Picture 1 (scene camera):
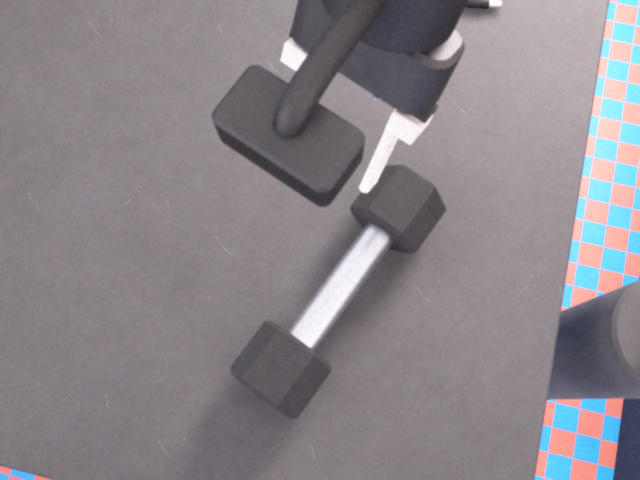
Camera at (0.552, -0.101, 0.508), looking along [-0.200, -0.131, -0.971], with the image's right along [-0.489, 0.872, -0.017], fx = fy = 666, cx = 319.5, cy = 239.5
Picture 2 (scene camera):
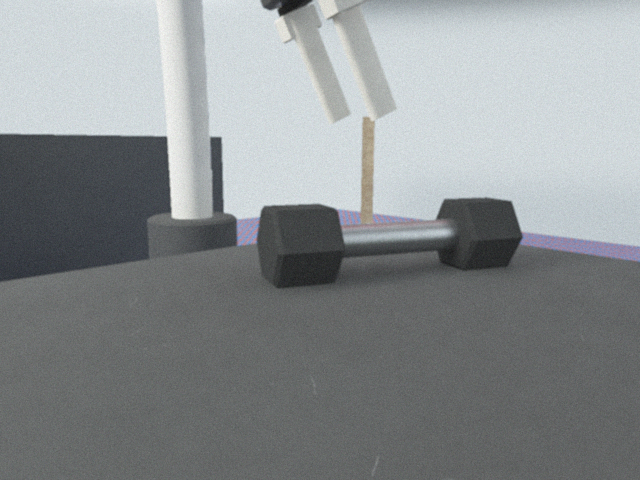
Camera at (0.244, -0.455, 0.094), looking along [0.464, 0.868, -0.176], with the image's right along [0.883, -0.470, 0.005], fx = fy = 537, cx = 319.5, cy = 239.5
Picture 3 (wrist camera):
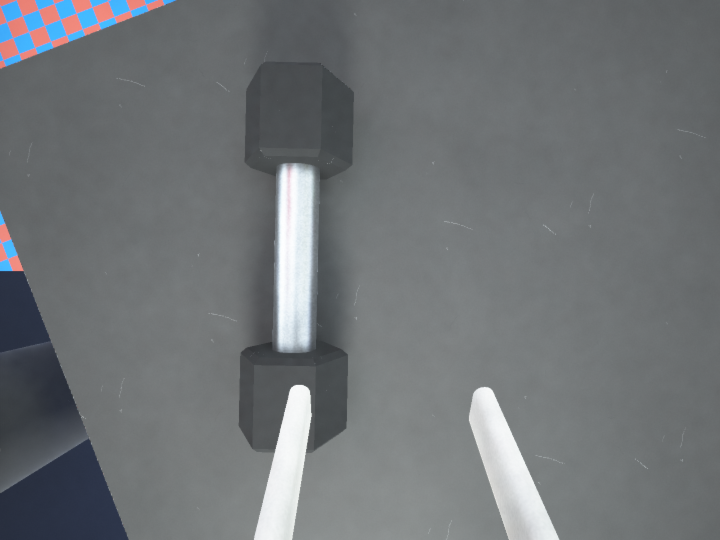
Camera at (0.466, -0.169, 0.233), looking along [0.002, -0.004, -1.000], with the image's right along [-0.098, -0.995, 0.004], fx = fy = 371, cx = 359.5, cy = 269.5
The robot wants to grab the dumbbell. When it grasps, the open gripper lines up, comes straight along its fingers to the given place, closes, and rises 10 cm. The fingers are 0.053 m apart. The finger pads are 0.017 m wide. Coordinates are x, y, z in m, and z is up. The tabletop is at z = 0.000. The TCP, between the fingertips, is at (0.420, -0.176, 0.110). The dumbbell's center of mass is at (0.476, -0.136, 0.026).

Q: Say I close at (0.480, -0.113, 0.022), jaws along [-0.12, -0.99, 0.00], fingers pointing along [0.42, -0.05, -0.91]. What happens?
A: A finger hits the dumbbell on the way in.
